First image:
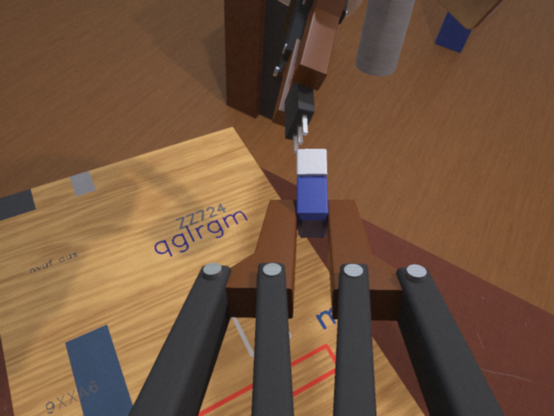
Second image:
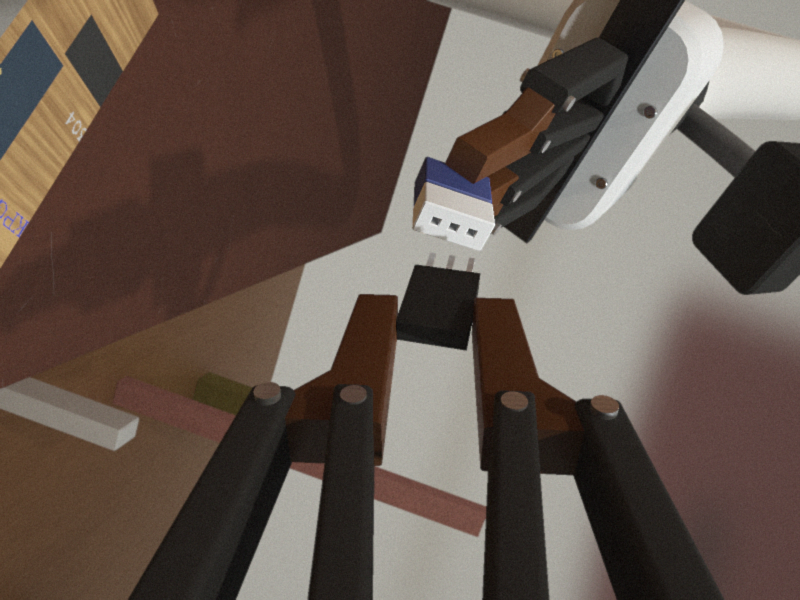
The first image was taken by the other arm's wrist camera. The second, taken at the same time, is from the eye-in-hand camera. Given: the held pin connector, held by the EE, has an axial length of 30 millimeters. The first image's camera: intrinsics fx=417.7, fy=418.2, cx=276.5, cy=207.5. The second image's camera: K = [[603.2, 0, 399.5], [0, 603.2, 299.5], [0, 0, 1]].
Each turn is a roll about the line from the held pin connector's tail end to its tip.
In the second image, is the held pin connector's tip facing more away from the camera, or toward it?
away
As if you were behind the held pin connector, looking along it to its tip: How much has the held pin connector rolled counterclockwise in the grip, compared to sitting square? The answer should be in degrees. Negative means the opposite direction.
-1
